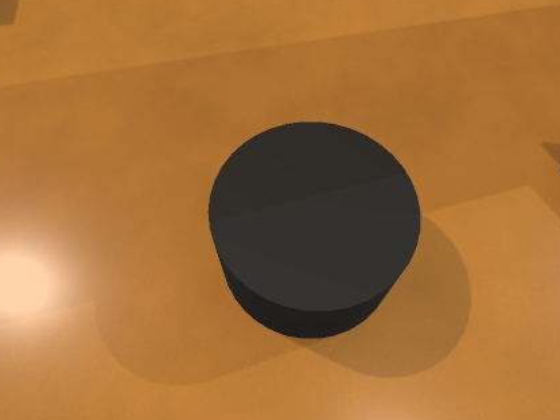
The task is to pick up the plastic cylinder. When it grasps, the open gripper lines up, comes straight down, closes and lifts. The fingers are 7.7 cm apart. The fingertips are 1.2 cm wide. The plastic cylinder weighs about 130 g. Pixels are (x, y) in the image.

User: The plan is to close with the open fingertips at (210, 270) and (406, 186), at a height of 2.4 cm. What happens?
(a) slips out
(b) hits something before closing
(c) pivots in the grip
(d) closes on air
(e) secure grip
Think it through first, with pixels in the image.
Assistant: Way in: clear.
The fingers overlap it by 1.4 cm from their tips.
Width at the pads: 6.7 cm
Once gripped, the pads press on it head-on.
Weight: about 130 g
Center of mass: (310, 229), 0.2 cm horizontally from the middle of where it's gripped
The pads can hold that.
Answer: e
